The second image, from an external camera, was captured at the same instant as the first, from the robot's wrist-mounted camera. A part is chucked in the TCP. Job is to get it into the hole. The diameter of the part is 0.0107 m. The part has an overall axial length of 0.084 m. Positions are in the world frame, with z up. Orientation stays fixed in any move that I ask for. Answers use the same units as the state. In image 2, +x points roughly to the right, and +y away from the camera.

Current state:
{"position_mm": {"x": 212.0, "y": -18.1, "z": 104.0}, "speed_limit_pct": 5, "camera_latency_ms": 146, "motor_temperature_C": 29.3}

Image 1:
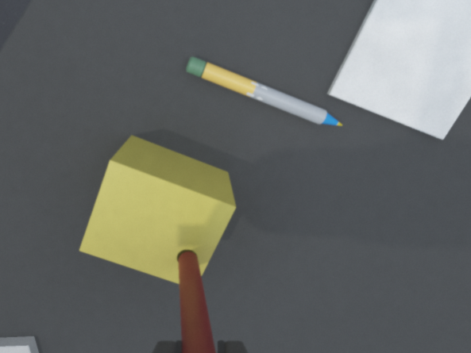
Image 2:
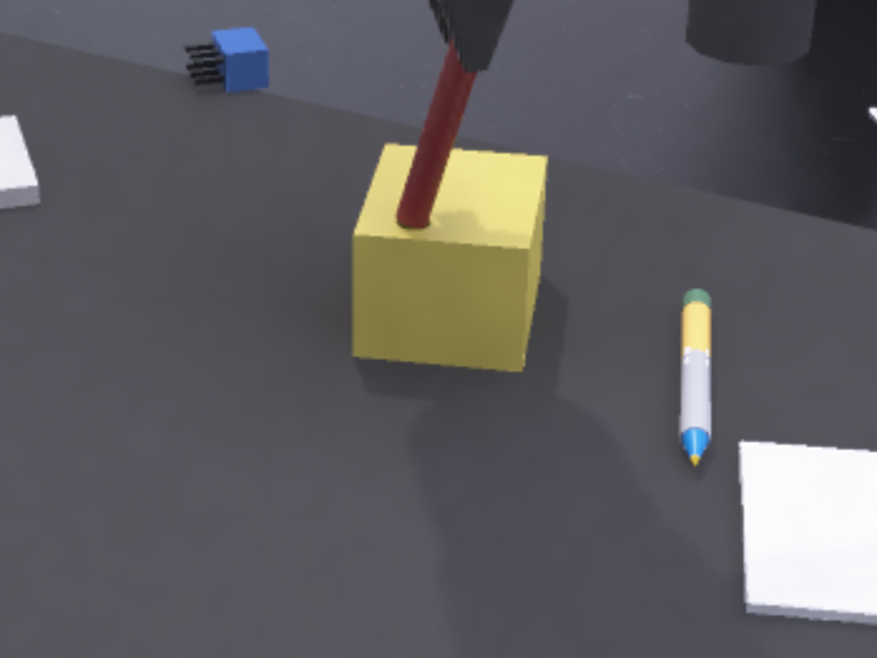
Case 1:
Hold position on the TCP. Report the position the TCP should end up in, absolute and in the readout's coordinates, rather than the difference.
{"x": 212.0, "y": -18.1, "z": 104.0}
